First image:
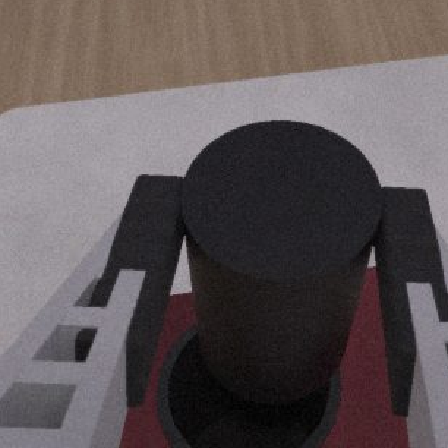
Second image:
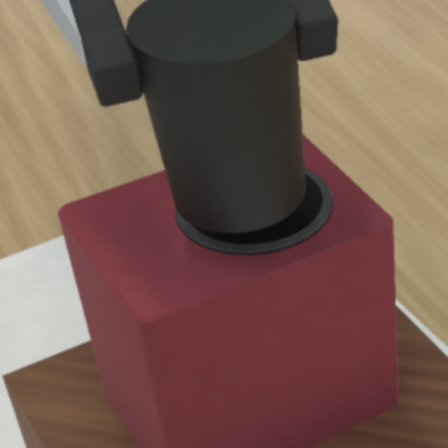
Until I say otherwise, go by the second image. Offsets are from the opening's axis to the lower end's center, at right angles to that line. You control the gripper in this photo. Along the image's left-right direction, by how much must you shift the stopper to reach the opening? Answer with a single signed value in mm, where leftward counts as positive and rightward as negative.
-3 mm

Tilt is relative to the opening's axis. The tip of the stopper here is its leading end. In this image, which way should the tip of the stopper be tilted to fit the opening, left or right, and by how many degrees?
Left, 2 degrees

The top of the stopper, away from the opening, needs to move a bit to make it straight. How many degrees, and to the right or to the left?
2° to the right

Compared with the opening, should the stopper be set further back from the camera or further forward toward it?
Further back

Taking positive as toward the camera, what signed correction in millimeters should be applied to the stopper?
-7 mm
